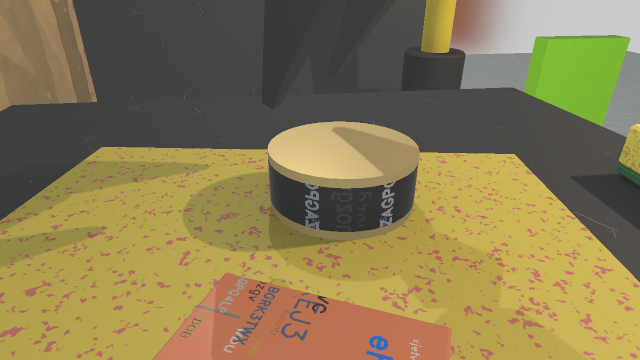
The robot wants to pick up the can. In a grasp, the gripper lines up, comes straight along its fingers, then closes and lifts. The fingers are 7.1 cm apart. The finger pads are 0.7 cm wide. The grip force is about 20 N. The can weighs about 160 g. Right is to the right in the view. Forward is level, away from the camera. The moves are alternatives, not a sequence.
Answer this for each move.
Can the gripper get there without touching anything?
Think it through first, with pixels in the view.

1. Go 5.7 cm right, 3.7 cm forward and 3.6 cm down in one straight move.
Path of the gripper's tip: (305, 88) to (389, 126)
Height above the table: 6.3 cm to 2.8 cm
After 5.8 cm, a finger hits the can at (357, 138).
Answer: No.

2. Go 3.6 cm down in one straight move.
Path of the gripper's tip: (305, 88) to (306, 146)
Height above the table: 6.3 cm to 2.7 cm
After 2.8 cm, a finger hits the can at (280, 157).
Answer: No.

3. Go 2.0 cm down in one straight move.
Path of the gripper's tip: (305, 88) to (306, 121)
Height above the table: 6.3 cm to 4.4 cm
Nothing is in the way.
Answer: Yes.

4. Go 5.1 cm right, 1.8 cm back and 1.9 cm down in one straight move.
Path of the gripper's tip: (305, 88) to (396, 131)
Height above the table: 6.3 cm to 4.4 cm
Nothing is in the way.
Answer: Yes.

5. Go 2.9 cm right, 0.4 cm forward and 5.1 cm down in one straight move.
Path of the gripper's tip: (305, 88) to (352, 166)
Height above the table: 6.3 cm to 1.2 cm
After 3.2 cm, a finger hits the can at (310, 155).
Answer: No.
